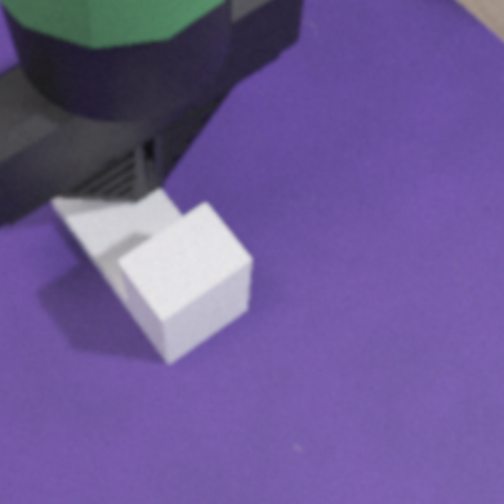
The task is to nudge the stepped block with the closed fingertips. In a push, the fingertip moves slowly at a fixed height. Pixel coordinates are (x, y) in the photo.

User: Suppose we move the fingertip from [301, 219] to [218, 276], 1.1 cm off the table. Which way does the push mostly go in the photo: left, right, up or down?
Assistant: left

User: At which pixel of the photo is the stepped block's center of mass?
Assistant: [168, 267]

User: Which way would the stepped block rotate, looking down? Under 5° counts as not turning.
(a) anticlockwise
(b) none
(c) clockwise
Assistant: c
